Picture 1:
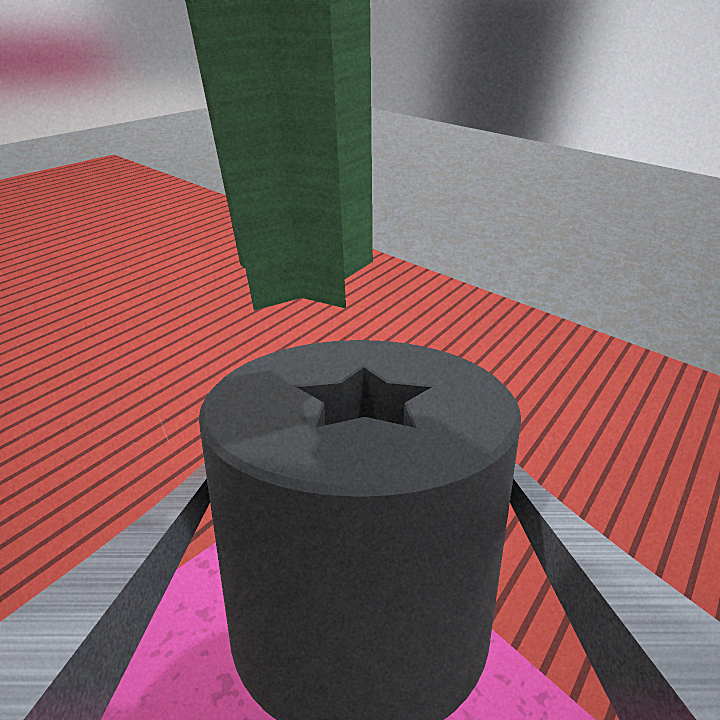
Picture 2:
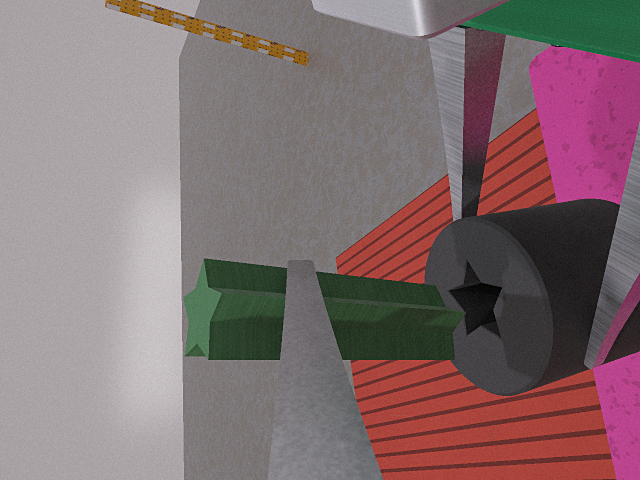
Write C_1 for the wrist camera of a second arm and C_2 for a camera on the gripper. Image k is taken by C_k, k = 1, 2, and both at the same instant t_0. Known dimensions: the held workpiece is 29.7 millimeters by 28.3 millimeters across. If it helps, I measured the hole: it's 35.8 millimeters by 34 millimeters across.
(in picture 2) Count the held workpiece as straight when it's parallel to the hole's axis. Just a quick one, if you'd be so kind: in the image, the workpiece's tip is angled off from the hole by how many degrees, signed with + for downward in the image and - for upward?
+12.1°

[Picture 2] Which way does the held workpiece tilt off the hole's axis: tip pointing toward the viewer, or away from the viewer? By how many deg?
14.5° away

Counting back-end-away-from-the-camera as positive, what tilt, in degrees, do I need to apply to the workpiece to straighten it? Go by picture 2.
14.5 degrees

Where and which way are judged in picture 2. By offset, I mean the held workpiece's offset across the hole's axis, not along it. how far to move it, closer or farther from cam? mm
farther, 13 mm

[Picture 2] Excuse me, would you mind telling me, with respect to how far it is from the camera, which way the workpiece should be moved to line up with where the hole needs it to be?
Farther from the camera
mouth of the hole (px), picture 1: (364, 395)
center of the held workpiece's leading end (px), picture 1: (304, 275)
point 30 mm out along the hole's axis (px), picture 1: (364, 278)
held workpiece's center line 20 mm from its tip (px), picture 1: (294, 185)
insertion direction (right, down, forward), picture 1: [0.00, 0.92, 0.39]
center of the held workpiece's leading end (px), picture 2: (436, 325)
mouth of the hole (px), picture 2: (475, 302)
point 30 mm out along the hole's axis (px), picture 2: (419, 316)
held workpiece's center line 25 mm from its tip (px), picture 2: (388, 322)
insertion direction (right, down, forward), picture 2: [0.91, -0.14, 0.40]
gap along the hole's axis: 32 mm
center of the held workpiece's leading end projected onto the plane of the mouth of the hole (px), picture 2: (499, 309)
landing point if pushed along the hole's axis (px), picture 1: (310, 406)

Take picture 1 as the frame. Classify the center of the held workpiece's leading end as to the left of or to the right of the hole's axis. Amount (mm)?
13 mm left

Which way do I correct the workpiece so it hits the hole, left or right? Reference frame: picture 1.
right
